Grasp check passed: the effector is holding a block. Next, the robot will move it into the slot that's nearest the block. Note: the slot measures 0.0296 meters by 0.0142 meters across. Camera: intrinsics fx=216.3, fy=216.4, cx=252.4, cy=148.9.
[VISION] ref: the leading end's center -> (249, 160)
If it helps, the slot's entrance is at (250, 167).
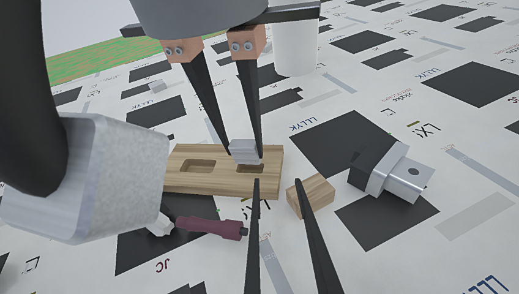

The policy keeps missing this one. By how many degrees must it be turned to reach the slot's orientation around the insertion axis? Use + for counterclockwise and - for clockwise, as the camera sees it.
5°
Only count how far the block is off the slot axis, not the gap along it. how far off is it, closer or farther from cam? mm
farther, 3.0 mm
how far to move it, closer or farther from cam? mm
closer, 3.0 mm
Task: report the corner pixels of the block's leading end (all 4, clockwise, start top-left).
(239, 155), (262, 156), (259, 164), (235, 163)
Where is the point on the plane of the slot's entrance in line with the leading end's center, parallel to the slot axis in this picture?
(250, 165)
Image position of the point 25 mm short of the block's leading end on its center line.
(242, 143)
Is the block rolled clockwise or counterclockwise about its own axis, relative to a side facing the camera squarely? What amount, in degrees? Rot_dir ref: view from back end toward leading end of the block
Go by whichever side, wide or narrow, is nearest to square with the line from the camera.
Clockwise, 33°
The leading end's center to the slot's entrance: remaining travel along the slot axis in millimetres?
9.1 mm
